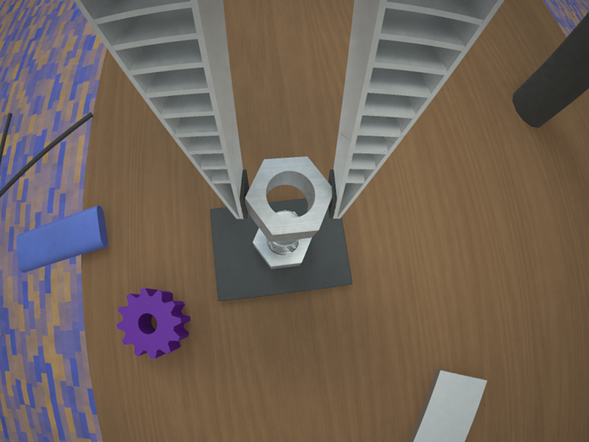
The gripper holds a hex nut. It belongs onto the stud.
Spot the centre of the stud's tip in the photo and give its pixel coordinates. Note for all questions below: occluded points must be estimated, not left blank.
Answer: (284, 228)
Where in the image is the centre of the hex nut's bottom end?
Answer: (286, 205)
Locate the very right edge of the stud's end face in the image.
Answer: (301, 228)
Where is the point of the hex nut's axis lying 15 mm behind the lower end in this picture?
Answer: (290, 195)
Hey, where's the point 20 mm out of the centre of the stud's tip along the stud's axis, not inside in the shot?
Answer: (285, 218)
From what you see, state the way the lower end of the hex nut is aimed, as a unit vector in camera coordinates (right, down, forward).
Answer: [-0.14, 0.23, 0.96]
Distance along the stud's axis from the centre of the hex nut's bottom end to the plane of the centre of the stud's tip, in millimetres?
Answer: Hard to tell when looking along the axis: about 21 to 39 mm. A side view would settle it.
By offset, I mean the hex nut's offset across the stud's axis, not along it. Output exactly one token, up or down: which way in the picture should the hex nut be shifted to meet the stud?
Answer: down
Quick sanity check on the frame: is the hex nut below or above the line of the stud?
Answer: Above
